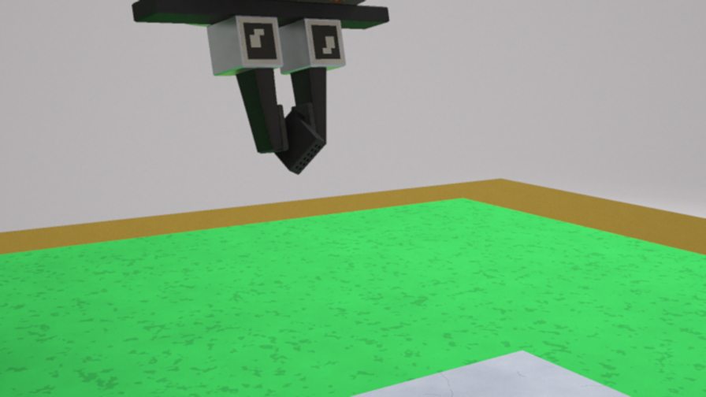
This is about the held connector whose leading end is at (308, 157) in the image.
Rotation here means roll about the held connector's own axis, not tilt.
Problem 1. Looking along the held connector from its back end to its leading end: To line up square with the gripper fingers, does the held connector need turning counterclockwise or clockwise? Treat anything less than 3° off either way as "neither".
Clockwise
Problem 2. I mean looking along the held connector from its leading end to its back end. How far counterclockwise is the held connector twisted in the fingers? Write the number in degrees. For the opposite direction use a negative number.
-26
